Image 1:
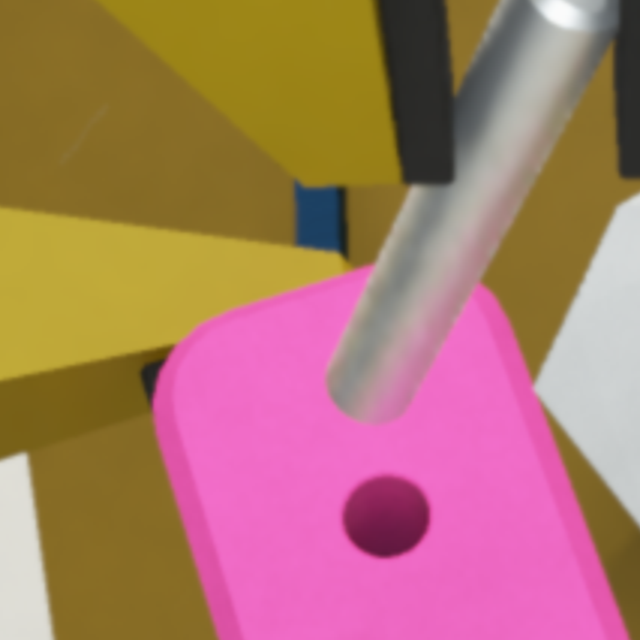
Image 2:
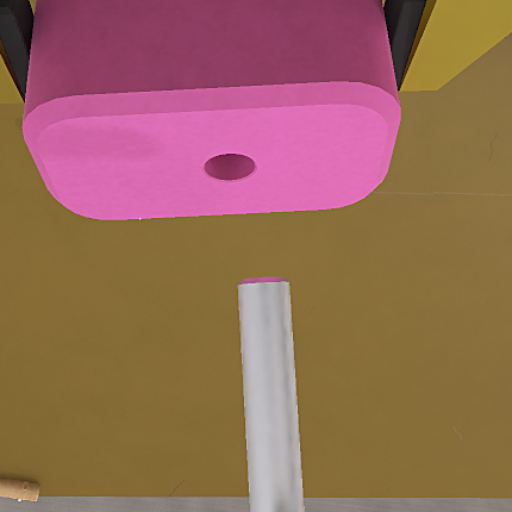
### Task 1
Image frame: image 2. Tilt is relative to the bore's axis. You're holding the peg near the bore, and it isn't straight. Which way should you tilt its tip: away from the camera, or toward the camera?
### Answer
away
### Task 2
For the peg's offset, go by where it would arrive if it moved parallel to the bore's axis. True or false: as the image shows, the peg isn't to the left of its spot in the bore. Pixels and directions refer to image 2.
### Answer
True
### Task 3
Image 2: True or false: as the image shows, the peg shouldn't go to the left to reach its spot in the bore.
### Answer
False
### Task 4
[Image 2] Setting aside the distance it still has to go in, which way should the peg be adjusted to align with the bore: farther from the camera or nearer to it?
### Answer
Nearer
